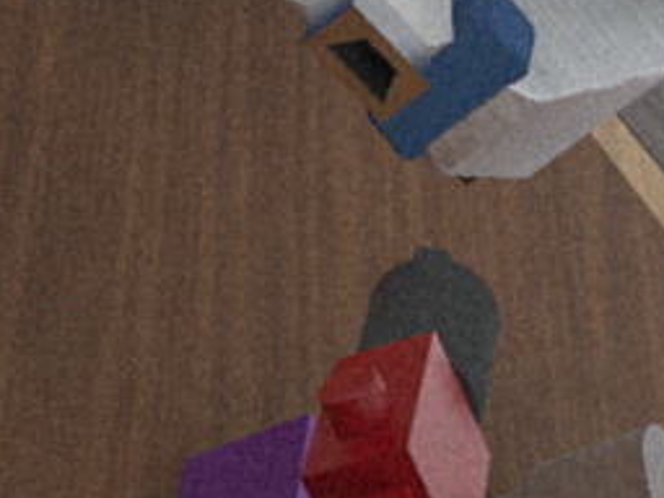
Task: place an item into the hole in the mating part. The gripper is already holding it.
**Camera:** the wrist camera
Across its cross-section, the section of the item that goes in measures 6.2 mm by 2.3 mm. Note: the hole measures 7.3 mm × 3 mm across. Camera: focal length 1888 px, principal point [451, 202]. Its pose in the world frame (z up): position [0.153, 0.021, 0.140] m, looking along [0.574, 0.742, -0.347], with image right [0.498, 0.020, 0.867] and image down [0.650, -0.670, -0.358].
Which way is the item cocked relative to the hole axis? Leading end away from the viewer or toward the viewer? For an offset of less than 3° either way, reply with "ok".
Away
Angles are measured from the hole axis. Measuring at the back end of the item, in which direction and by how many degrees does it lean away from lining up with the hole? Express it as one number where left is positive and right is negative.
+7°
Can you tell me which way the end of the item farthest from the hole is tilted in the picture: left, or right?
Left
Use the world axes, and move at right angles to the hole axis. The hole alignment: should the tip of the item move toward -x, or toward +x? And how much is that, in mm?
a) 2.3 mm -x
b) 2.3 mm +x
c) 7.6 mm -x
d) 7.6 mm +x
c
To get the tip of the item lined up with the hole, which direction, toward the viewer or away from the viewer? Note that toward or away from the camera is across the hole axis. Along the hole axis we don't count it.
Toward
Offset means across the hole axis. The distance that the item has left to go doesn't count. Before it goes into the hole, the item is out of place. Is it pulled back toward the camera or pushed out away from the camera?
Pushed out
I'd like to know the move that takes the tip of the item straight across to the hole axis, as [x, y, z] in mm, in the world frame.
[-7.6, 0.8, -3.0]
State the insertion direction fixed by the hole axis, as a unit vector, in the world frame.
[0.16, 0.98, -0.14]
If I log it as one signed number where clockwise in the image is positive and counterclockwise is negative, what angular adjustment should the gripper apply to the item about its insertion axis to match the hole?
-18°
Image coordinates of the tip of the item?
[444, 272]
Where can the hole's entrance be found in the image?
[368, 65]
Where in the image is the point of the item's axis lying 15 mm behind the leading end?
[422, 370]
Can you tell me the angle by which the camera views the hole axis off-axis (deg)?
26
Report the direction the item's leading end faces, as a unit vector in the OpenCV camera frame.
[0.10, -0.44, 0.89]
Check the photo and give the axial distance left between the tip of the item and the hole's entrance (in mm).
26.5
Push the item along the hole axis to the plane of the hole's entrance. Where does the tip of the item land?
[439, 116]
